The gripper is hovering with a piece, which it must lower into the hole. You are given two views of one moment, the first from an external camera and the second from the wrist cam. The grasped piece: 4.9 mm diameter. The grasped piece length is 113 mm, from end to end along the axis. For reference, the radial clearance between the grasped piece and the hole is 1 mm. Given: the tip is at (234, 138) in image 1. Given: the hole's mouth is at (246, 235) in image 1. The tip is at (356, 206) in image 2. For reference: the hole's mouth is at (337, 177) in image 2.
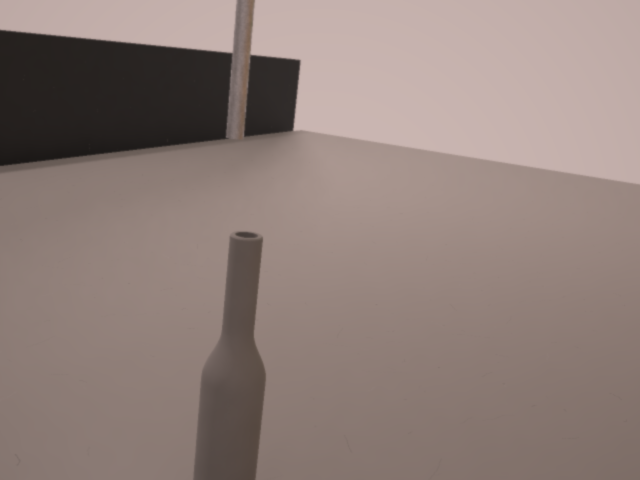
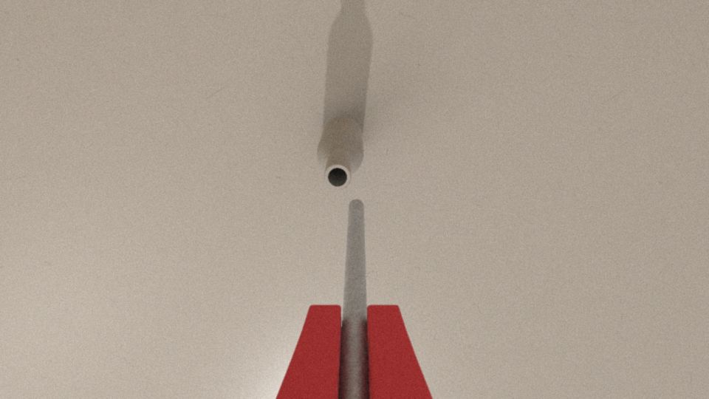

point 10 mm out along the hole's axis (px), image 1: (249, 202)
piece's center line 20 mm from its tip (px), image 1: (240, 65)
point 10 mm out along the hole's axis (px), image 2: (336, 183)
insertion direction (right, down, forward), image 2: [0.00, -0.25, 0.97]
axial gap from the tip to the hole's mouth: 2.92 cm
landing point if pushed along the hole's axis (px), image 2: (356, 185)
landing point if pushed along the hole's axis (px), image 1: (226, 237)
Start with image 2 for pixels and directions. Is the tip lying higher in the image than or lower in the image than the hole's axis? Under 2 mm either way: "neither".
lower
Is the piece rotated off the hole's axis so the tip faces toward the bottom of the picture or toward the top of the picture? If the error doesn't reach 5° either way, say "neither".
neither
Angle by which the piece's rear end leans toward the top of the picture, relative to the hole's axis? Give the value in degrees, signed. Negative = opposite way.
0
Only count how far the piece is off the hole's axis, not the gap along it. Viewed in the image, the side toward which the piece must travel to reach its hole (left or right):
Left
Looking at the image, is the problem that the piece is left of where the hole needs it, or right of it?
It's right of it.
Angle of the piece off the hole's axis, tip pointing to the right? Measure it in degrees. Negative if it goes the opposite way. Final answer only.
0
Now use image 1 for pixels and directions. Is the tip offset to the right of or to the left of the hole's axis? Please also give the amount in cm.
left, 0.58 cm
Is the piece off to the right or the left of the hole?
It's off to the left.
